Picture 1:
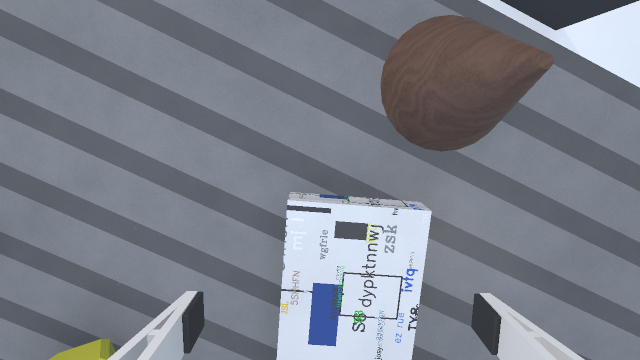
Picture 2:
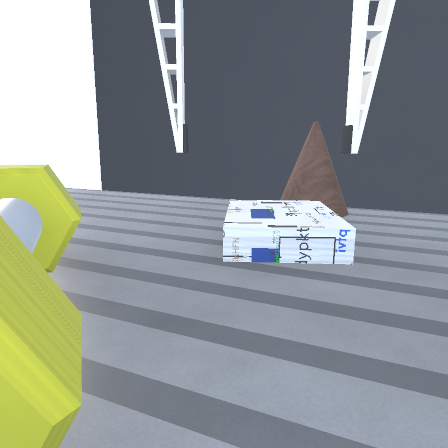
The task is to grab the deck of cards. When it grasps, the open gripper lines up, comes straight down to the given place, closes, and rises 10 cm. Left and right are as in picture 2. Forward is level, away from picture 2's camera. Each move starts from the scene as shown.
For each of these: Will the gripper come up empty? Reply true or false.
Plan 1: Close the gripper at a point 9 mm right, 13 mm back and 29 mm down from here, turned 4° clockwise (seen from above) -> true
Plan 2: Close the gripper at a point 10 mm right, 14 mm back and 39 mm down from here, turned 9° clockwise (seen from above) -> false
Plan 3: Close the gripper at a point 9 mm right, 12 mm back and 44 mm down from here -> false
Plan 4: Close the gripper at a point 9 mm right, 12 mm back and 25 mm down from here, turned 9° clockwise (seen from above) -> true
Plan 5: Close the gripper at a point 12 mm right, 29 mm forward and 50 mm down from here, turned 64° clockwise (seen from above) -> true
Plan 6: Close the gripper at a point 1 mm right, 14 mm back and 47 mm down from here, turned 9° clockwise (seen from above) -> false
